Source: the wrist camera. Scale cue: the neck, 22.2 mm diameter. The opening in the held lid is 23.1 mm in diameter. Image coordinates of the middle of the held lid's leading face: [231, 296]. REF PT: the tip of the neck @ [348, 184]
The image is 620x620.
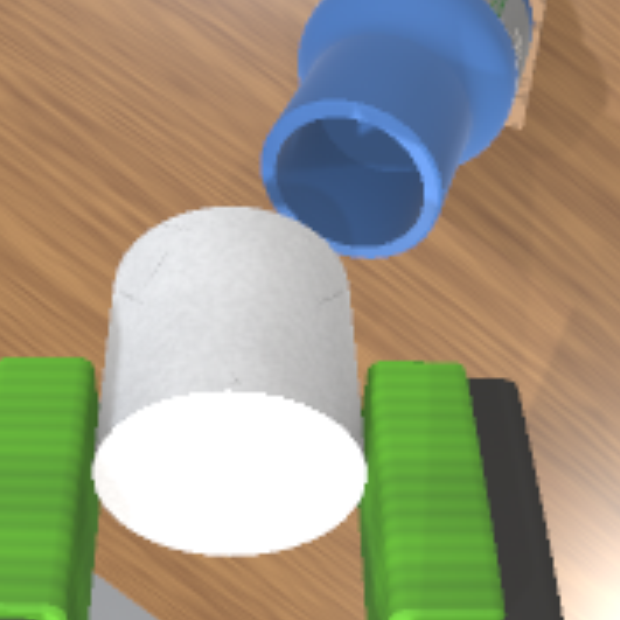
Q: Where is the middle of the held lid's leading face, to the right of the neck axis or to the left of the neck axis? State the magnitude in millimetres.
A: 5.6 mm left

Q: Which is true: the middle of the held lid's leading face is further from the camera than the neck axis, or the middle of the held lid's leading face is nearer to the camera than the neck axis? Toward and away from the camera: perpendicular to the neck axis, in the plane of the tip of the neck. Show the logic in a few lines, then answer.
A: Leading end at [231, 296], neck at [348, 184]
Gap along the axis ≈ 17.6 mm
Pushed straight on, it lands at [282, 207]
Its miss has a component of 51.9 px further from the camera
Scale that way ≈ 6.5 px/mm
Offset = 51.9 / 6.5 = 8.0 mm
=> Further

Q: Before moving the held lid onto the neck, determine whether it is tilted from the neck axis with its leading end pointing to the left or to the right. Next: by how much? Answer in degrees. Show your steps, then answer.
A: Leading end at [231, 296]
20 mm back along its center line: [229, 437]
If it were straight, that would be at [159, 422]
The difference has a component of 69.2 px to the right
At about 10.21 px/mm, that's 69.2 / 10.21 = 6.8 mm
Its rear end leans asin(6.8 / 20) = 20° that way, so its leading end points to the left
=> 20 degrees left
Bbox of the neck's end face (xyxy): [263, 105, 437, 257]
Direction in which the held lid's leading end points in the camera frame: [0.03, -0.78, 0.63]
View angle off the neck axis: 37 degrees
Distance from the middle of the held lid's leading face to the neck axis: 9.7 mm
